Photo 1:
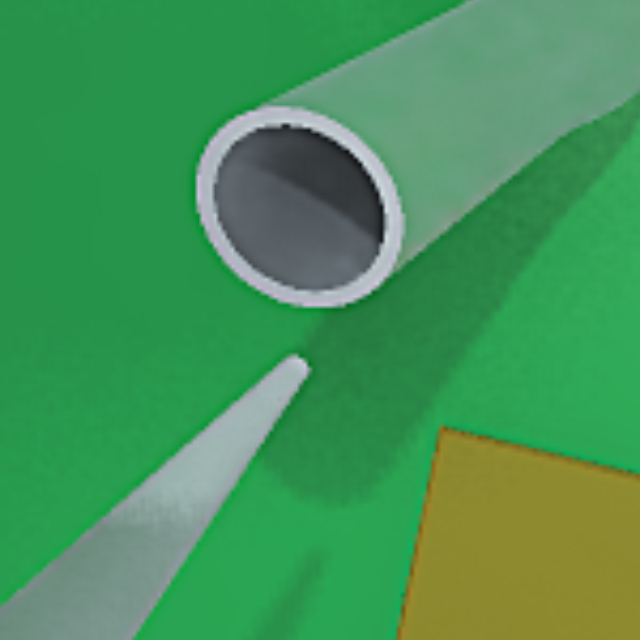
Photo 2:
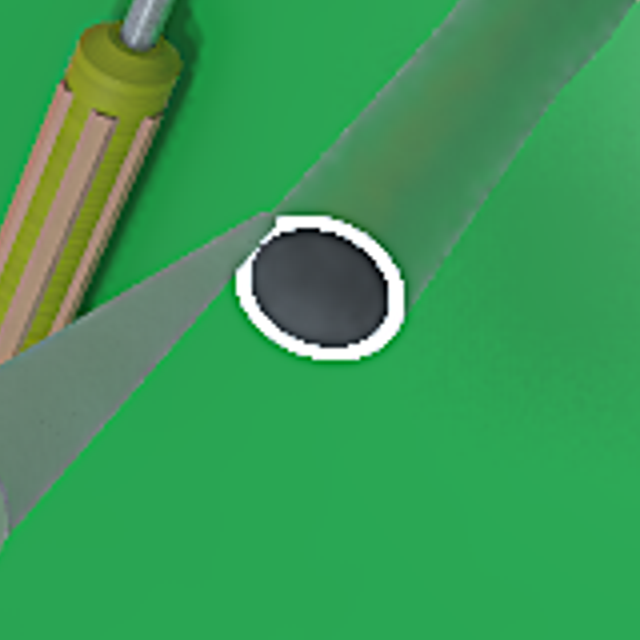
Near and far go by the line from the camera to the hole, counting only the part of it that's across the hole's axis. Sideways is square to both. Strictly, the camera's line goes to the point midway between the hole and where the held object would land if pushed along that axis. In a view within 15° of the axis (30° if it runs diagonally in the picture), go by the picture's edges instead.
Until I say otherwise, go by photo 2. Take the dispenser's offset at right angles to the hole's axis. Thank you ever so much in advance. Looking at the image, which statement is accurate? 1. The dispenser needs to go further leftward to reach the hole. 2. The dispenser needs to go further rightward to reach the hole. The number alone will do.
2
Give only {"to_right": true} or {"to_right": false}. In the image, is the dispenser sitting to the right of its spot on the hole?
{"to_right": false}
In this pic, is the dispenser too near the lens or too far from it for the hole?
Too near
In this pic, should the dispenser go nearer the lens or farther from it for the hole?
Farther
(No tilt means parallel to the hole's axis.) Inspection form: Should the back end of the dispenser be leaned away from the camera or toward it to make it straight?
The back end should be leaned 9° away from the camera.
